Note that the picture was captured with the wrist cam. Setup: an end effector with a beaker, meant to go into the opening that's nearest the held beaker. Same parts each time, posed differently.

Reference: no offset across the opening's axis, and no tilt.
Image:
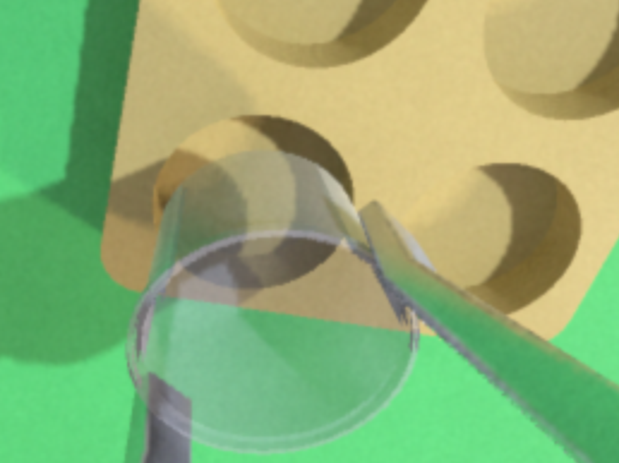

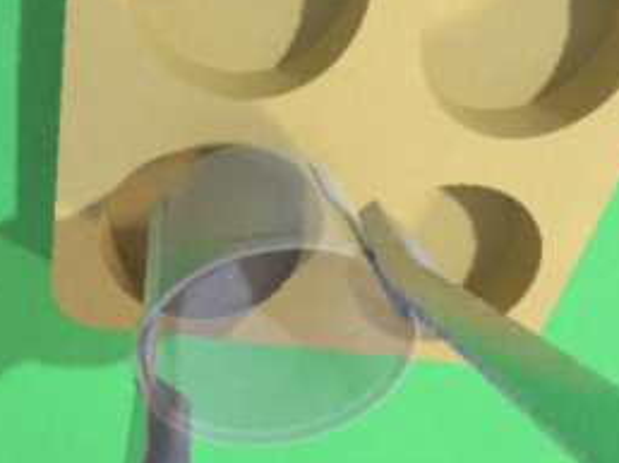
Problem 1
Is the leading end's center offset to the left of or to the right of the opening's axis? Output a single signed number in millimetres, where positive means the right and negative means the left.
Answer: +10.2

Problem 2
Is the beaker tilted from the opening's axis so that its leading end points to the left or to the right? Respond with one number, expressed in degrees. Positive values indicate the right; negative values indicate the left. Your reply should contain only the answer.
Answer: -4

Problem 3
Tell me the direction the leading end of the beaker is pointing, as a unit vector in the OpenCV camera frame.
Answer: [-0.13, -0.63, 0.77]

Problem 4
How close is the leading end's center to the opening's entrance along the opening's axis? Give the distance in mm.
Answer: 6.8 mm

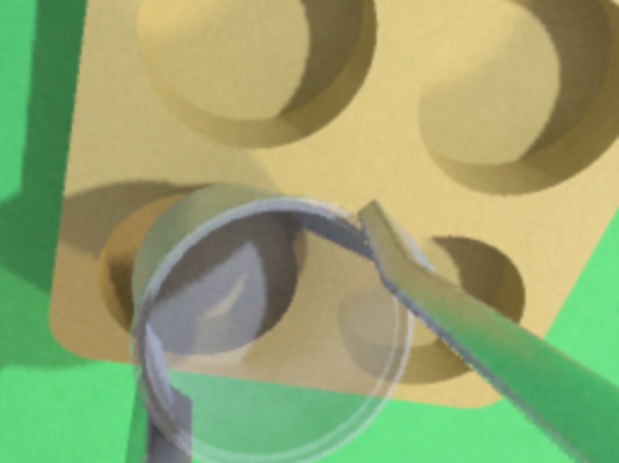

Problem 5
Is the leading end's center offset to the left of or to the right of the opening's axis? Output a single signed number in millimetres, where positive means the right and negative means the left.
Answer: +6.5

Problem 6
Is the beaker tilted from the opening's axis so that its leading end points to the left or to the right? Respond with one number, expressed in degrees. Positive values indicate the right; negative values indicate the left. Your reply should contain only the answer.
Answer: -12

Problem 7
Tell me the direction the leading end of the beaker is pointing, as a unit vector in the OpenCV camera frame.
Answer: [-0.25, -0.26, 0.93]

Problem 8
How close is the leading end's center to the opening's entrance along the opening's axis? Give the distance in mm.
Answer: 7.5 mm

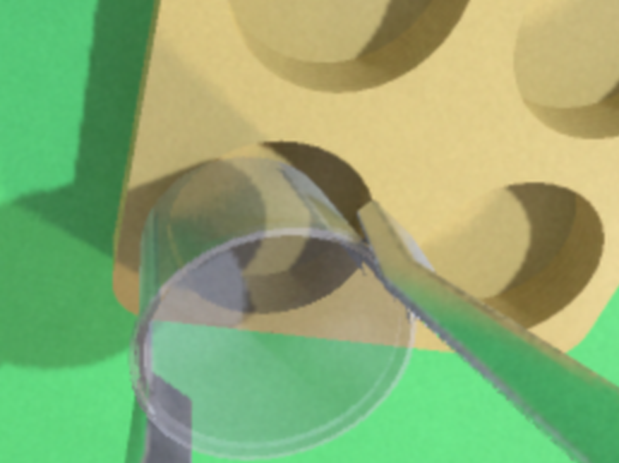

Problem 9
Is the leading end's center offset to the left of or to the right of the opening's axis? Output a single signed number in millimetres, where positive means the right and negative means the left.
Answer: -7.4

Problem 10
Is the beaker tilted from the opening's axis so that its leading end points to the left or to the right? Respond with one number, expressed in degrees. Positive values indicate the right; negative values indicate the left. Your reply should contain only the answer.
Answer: -6

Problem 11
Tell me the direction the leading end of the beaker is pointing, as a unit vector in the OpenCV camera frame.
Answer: [-0.19, -0.52, 0.84]

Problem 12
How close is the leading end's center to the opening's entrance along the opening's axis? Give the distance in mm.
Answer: 3.1 mm

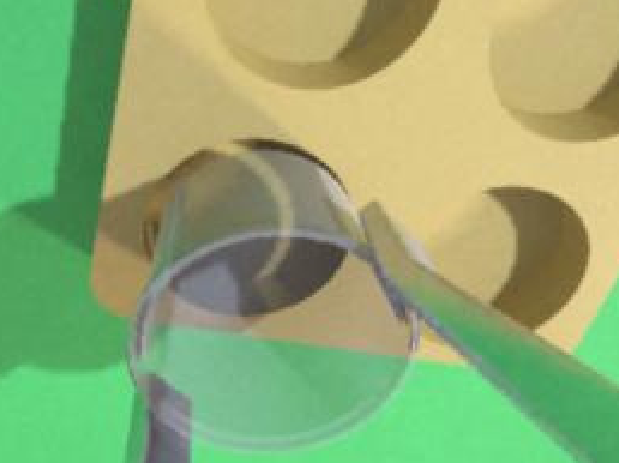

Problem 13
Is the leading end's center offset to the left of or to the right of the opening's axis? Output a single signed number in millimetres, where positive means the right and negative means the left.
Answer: +1.6

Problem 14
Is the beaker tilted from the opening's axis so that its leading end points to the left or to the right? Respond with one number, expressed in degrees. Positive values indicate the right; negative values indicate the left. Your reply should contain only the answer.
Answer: 0

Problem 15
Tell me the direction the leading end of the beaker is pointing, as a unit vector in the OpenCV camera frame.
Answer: [-0.06, -0.55, 0.83]

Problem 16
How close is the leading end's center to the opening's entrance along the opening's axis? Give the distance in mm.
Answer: 3.3 mm

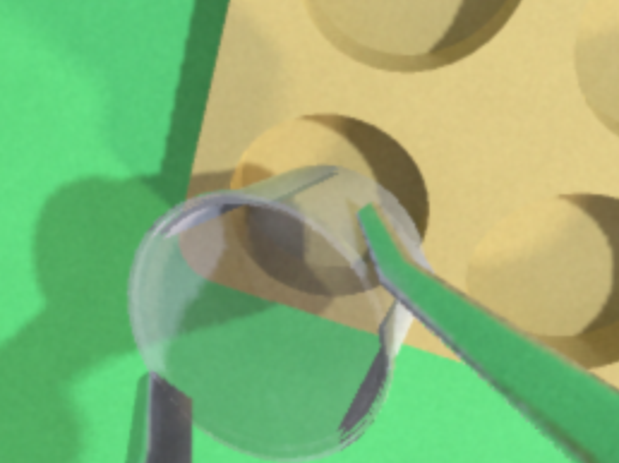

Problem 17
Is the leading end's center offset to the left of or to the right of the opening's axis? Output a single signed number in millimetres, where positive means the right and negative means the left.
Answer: +3.2

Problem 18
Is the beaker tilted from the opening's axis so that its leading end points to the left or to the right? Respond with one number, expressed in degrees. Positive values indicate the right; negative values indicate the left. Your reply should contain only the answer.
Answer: +16

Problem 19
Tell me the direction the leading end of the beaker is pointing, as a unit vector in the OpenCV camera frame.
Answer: [0.47, -0.33, 0.82]

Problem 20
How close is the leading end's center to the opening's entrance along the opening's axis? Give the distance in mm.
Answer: 16.1 mm

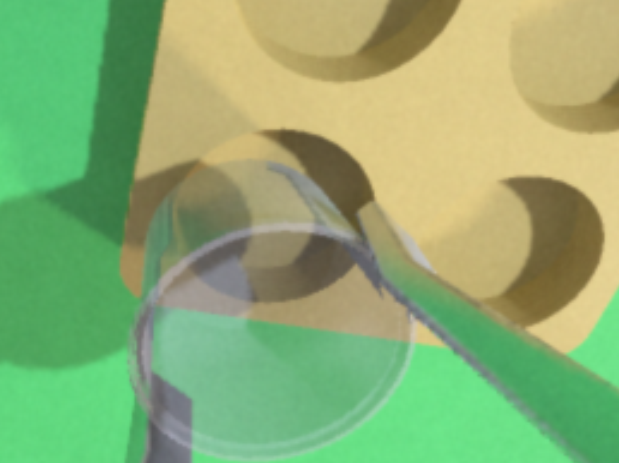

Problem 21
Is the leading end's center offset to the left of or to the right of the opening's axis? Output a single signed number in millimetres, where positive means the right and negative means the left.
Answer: -7.7

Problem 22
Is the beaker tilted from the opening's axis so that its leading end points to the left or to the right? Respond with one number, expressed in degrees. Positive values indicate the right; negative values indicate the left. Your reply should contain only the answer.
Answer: -6

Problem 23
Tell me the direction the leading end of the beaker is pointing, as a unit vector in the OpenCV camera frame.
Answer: [-0.15, -0.49, 0.86]

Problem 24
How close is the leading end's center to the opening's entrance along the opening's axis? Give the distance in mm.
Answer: 9.1 mm

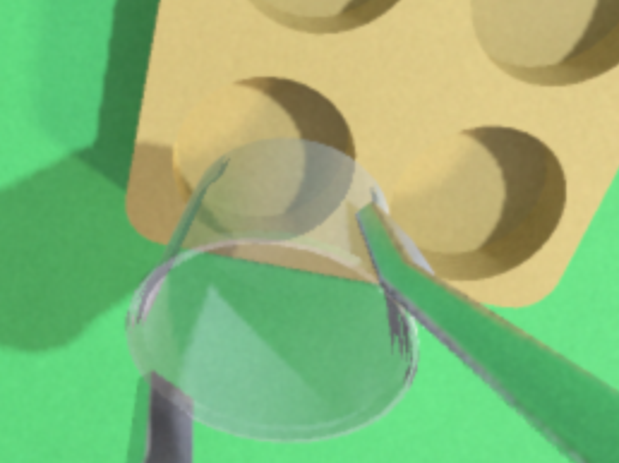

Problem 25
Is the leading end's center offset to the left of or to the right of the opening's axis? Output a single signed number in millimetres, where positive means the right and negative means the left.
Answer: +3.7

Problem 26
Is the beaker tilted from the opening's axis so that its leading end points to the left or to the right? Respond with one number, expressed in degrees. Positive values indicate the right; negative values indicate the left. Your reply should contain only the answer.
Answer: +10

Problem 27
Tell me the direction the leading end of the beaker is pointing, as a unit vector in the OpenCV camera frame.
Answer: [0.14, -0.64, 0.76]

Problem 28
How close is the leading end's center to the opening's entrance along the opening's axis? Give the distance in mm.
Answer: 34.4 mm
